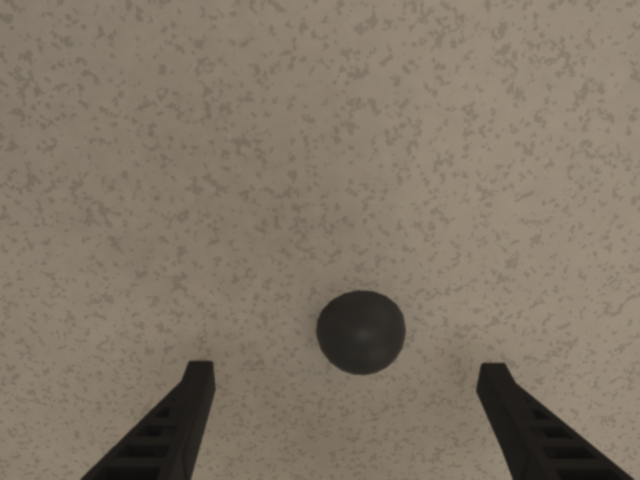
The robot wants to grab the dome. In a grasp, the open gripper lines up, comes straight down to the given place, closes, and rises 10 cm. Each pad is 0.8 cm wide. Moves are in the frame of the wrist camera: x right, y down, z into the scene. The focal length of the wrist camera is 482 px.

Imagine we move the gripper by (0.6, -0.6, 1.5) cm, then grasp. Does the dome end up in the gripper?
No
